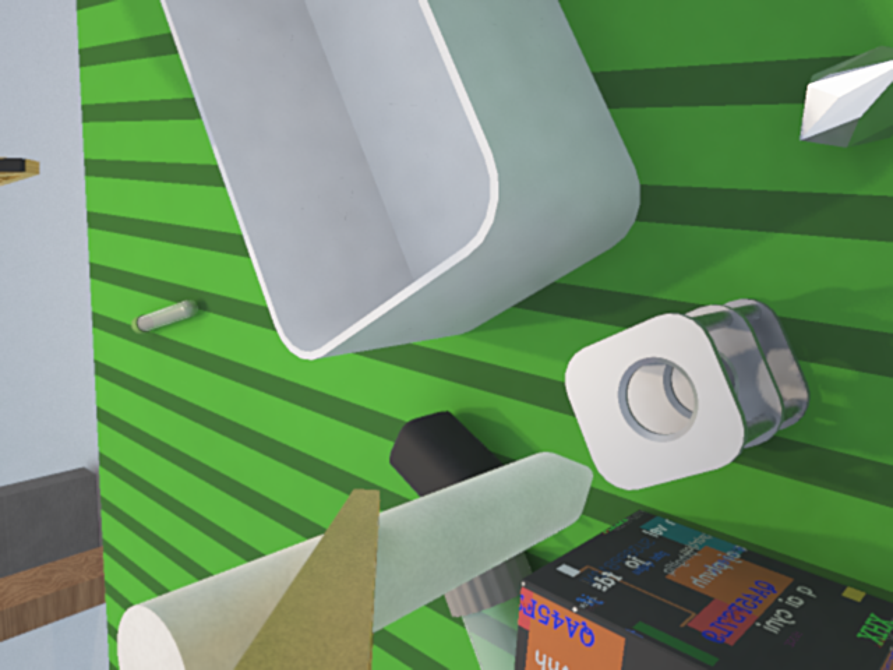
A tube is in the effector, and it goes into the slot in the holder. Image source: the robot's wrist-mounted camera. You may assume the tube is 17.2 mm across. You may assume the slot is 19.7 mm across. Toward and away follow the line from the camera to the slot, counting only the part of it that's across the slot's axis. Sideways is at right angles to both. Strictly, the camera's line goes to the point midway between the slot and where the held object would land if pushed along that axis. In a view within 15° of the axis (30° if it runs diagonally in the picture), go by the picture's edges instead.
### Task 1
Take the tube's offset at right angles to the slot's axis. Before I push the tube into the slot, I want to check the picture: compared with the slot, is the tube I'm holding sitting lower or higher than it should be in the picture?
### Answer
lower

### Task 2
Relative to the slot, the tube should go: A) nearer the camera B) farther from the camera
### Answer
A

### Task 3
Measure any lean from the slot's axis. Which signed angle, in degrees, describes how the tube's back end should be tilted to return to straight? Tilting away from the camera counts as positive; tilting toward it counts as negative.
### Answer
+3°
